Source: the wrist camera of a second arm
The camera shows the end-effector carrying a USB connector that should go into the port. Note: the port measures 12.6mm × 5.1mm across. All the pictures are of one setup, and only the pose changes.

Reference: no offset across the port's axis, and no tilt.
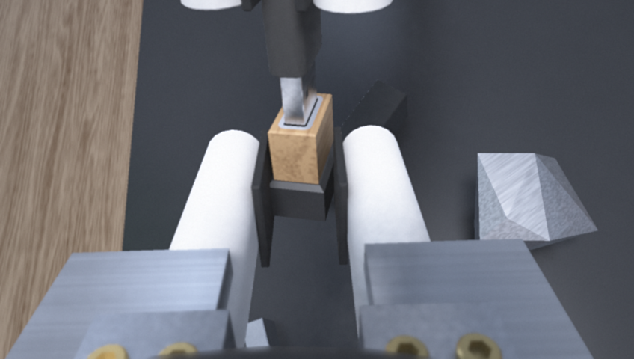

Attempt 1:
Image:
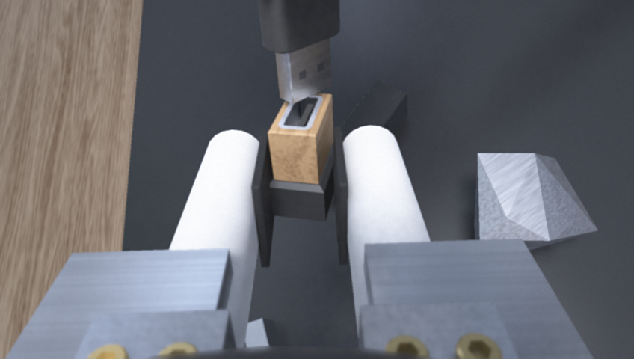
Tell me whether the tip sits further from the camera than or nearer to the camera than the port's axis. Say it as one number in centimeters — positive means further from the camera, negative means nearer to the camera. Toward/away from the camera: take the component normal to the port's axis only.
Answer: 0.4
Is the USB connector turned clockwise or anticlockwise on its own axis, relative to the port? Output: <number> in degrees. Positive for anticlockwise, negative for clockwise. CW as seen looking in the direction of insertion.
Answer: -34
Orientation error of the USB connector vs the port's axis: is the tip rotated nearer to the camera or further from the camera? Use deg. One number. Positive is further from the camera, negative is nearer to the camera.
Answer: -2
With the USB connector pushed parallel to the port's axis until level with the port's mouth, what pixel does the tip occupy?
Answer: x=307, y=101
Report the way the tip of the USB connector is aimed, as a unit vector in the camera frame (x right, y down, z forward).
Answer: [0.05, 0.80, 0.60]

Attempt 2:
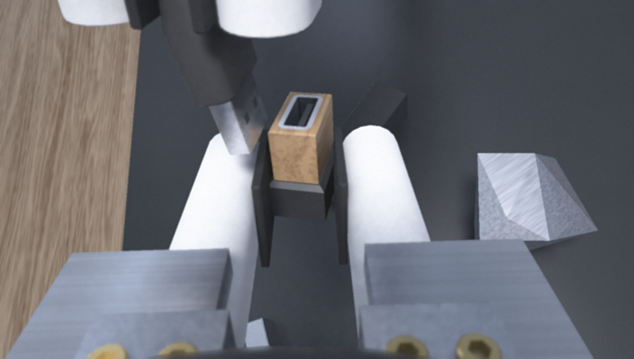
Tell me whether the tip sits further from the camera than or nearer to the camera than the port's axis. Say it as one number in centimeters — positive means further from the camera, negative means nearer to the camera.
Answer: -1.2
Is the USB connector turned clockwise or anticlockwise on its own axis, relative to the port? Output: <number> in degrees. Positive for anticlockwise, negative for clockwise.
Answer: 2
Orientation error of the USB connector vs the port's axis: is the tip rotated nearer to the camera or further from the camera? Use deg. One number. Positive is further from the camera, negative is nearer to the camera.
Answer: -2
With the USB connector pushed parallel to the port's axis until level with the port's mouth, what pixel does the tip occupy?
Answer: x=251, y=148
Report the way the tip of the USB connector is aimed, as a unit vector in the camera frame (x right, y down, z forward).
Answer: [0.23, 0.76, 0.61]

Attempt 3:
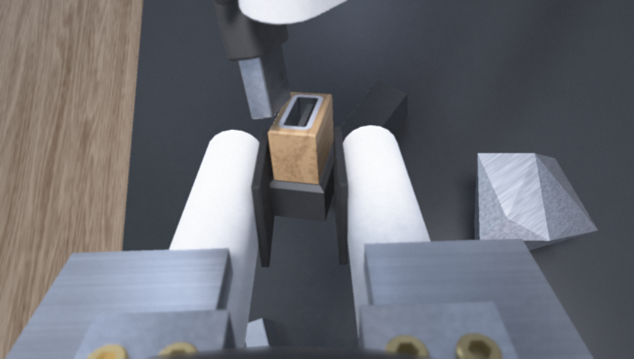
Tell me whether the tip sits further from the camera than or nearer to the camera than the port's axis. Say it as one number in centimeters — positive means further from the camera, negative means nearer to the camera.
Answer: -0.5
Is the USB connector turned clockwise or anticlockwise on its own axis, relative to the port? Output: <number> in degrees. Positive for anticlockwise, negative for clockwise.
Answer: -2
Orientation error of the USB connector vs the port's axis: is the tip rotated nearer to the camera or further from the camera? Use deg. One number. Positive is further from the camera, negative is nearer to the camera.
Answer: -12
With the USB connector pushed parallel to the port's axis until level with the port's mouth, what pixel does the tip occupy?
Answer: x=274, y=126
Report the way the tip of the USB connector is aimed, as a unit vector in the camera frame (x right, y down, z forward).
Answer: [0.16, 0.88, 0.45]

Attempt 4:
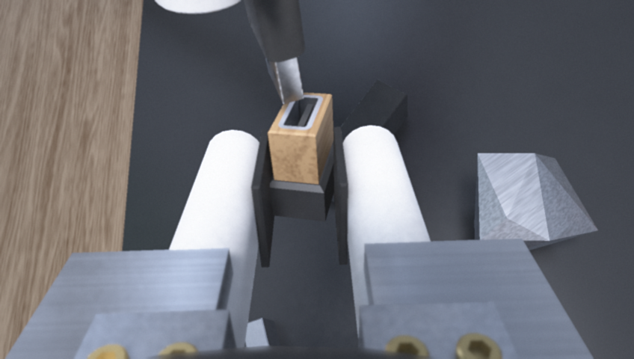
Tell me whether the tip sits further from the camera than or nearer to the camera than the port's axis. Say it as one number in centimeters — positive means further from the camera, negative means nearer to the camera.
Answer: 0.1
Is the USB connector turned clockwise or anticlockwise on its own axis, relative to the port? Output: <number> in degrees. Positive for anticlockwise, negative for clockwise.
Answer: 31
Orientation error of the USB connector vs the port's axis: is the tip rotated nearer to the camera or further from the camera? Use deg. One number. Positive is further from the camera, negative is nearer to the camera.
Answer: 12
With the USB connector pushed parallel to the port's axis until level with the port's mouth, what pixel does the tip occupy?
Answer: x=288, y=110
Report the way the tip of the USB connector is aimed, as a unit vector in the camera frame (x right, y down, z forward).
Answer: [0.10, 0.63, 0.77]

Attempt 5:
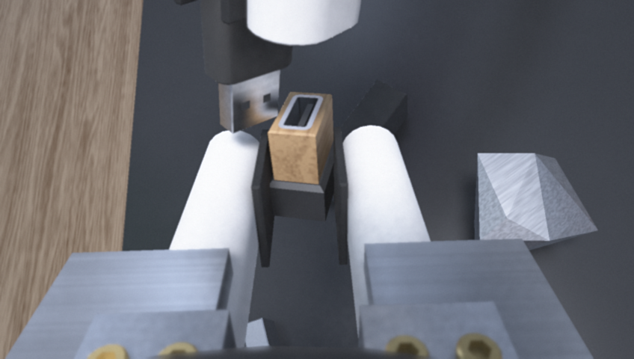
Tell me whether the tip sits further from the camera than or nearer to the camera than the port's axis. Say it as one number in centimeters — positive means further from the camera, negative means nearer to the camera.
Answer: -0.3
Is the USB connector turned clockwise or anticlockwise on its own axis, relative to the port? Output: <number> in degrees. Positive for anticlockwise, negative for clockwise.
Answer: -34
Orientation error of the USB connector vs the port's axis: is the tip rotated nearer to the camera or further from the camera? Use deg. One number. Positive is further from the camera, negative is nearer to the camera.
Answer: 2
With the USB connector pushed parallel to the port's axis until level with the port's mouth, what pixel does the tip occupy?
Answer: x=250, y=125
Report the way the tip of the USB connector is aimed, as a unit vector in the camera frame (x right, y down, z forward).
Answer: [-0.10, 0.76, 0.64]

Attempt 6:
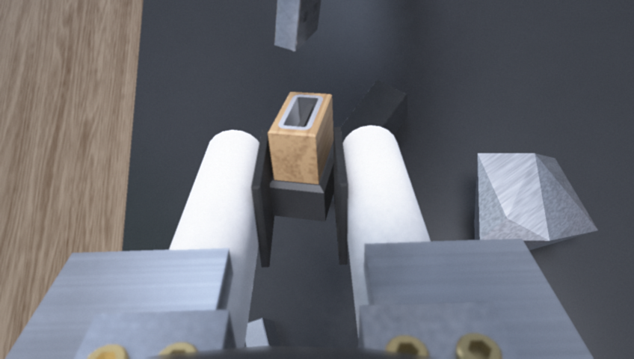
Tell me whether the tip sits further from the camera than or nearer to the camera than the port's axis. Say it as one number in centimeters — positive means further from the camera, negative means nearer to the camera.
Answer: 0.0
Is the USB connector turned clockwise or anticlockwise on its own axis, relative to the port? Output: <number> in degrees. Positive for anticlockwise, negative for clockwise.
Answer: -8
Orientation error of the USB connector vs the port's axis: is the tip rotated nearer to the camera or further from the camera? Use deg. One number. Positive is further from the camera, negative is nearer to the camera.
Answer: 3
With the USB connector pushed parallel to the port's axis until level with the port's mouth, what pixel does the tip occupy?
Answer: x=302, y=111
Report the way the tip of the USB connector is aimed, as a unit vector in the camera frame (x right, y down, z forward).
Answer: [-0.12, 0.75, 0.66]
